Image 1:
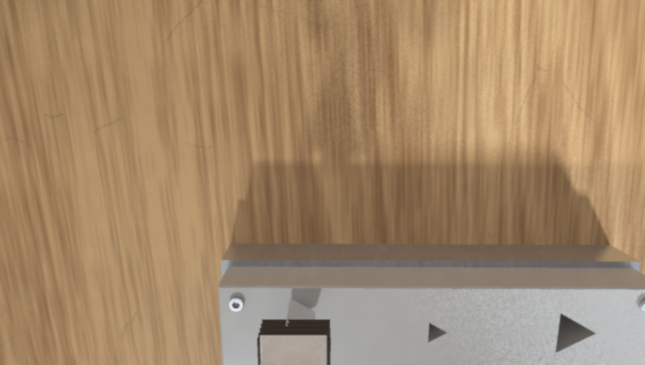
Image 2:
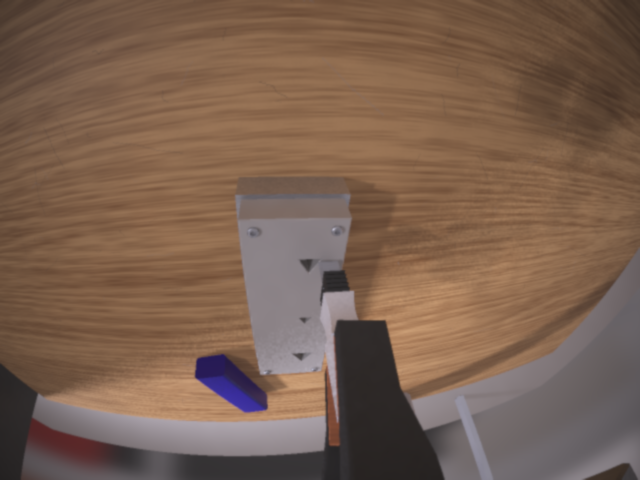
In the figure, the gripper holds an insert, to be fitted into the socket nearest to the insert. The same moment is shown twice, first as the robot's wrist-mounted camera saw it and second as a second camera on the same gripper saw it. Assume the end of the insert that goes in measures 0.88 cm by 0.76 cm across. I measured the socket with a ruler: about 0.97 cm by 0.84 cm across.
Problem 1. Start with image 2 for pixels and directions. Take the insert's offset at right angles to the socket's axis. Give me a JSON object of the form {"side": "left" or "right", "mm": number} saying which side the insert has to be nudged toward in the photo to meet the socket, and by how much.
{"side": "left", "mm": 7.4}
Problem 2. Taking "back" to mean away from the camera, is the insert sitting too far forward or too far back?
too far back
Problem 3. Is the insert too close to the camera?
No.
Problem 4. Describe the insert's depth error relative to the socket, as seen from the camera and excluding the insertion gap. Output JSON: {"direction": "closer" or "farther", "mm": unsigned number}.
{"direction": "farther", "mm": 1.6}
